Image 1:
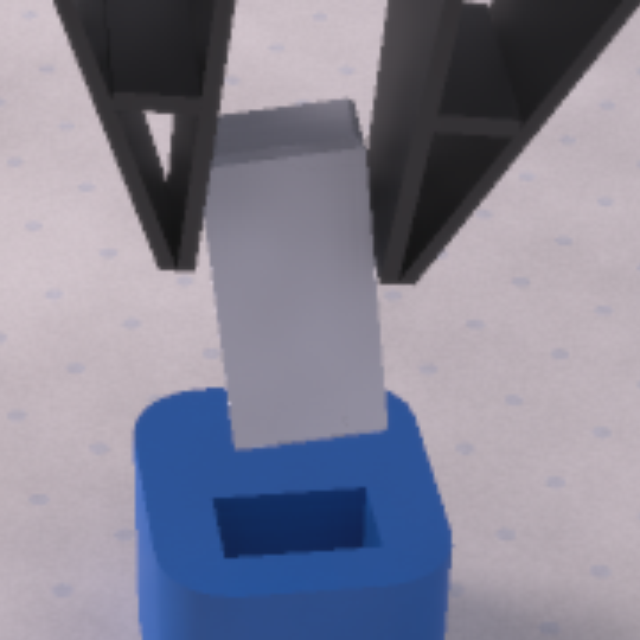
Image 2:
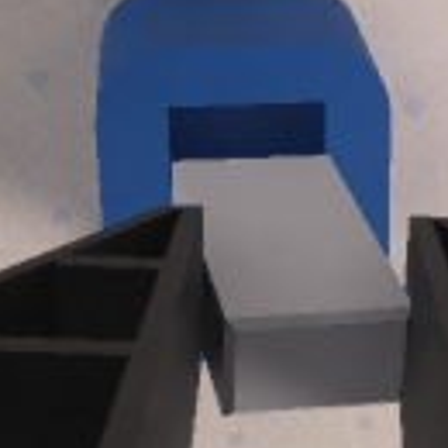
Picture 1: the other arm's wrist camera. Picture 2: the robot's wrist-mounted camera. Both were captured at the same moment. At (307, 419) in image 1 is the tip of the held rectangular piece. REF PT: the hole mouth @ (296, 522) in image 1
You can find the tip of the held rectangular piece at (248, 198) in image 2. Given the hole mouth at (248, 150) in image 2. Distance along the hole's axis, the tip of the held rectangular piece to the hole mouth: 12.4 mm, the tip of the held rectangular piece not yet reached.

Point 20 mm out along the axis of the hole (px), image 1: (301, 354)
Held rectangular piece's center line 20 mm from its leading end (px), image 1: (288, 237)
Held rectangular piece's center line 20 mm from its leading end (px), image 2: (291, 298)
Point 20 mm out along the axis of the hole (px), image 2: (262, 230)
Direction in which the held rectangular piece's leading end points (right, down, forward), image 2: [-0.25, -0.45, 0.86]
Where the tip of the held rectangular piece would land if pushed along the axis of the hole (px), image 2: (240, 150)
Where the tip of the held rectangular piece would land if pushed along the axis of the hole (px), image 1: (304, 521)

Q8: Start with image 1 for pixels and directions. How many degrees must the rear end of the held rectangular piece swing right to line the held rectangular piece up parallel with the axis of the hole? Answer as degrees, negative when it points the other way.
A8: +7

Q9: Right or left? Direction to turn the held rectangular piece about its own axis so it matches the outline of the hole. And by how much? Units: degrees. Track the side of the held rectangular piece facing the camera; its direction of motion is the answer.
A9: 3° right
